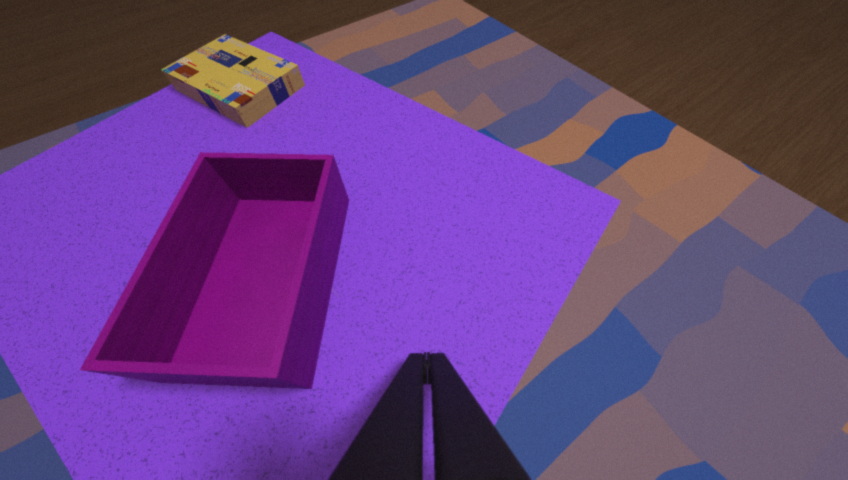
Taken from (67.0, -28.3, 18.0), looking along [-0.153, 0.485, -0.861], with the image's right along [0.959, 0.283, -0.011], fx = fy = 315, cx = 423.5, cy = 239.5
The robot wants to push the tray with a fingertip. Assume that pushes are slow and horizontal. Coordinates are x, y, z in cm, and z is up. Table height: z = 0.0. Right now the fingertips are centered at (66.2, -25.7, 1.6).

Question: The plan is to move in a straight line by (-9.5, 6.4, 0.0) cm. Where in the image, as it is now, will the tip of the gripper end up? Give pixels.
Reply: (311, 214)

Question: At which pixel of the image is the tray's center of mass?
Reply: (256, 266)

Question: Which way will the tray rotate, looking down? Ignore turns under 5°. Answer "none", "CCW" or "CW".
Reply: CCW

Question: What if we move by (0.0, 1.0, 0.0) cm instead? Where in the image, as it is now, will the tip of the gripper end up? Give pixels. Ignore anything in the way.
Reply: (432, 341)

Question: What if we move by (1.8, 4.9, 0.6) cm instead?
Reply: (483, 277)
